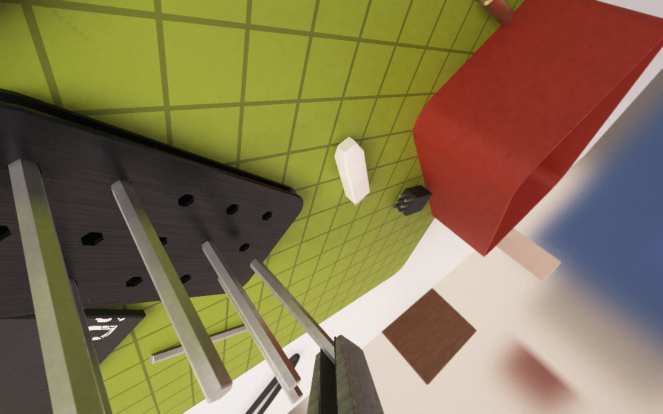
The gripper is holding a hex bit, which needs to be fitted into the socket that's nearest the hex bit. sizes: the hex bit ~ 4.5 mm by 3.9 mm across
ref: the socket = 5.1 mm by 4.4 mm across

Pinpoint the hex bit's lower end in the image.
(254,262)
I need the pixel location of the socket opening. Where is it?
(244,247)
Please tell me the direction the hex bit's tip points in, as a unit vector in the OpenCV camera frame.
[-0.69, -0.56, 0.46]
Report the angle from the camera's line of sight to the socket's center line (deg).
56
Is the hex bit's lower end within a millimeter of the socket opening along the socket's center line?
no
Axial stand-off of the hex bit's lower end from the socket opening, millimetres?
8.2 mm
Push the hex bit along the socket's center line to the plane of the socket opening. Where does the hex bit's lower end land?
(244,247)
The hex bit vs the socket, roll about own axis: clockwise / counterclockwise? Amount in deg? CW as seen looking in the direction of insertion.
Can't tell exactly from this view: probably between 33 degrees clockwise and 5 degrees counterclockwise. A closer look or another angle would help.
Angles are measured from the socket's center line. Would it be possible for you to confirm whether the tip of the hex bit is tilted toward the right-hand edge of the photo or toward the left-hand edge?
It is tilted toward the left-hand edge.
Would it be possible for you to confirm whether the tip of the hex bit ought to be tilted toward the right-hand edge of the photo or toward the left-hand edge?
It ought to be tilted toward the right-hand edge.
